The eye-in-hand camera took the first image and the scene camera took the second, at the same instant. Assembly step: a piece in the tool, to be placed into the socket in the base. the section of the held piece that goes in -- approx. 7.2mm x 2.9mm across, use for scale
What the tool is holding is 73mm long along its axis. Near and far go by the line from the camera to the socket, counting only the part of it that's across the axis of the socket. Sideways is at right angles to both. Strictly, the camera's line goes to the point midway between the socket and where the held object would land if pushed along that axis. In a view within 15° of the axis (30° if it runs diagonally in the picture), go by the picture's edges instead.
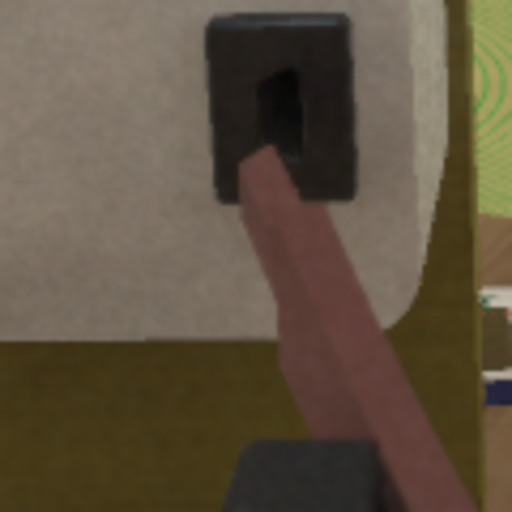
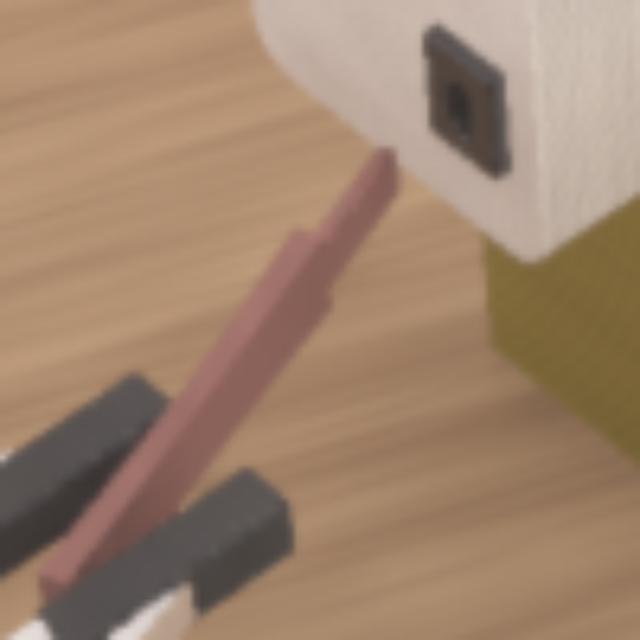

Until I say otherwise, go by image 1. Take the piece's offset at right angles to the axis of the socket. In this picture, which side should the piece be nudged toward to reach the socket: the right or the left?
It should be nudged toward the left.
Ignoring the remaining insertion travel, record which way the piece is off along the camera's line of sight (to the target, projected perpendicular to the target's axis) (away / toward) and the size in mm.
Away, 1.9 mm
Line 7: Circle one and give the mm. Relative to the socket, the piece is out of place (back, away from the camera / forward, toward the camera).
Back, away from the camera, 1.9 mm
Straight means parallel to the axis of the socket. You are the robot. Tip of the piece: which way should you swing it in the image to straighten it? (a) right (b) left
a
